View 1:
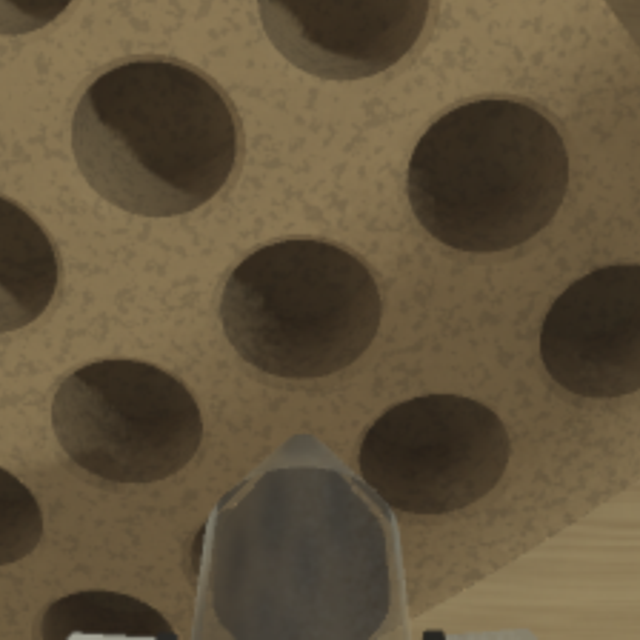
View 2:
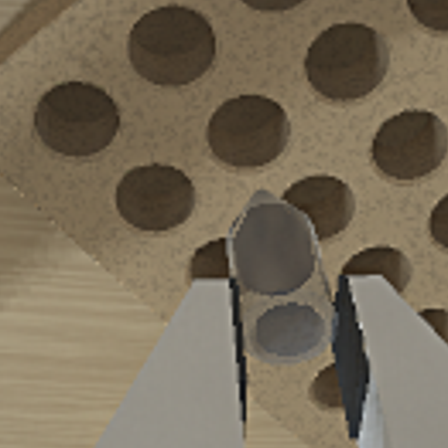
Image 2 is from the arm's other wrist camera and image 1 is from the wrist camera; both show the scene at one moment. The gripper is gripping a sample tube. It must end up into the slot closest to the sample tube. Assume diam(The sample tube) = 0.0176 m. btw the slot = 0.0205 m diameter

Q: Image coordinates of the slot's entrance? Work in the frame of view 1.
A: [300, 315]

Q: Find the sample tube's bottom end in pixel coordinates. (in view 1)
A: [302, 450]

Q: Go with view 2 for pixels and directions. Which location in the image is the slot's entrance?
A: [249, 134]

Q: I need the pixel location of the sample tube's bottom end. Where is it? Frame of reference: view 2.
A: [261, 197]

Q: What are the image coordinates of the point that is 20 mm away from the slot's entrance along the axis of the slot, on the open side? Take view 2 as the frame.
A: [258, 177]

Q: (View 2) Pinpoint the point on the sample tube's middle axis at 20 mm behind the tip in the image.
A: [273, 252]

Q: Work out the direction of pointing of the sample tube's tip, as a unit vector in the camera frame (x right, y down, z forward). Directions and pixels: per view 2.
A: [-0.05, -0.55, 0.83]

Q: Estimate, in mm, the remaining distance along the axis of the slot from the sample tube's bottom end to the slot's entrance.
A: 30.2 mm

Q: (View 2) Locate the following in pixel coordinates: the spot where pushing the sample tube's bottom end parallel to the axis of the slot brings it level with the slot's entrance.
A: [247, 131]

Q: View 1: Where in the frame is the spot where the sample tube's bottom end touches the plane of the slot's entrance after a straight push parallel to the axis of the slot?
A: [304, 322]

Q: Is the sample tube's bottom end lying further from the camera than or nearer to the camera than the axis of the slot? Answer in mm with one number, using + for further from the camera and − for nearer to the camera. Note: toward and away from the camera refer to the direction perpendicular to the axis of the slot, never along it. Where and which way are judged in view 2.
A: -1.0

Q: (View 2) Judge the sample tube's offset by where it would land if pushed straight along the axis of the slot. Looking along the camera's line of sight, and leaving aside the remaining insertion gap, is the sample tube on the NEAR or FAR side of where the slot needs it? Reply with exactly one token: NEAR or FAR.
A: NEAR

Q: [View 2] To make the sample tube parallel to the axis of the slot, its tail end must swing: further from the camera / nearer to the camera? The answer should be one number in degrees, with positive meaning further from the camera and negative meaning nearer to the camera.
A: 0

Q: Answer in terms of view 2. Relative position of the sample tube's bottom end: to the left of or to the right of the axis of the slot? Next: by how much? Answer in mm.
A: 0.2 mm left
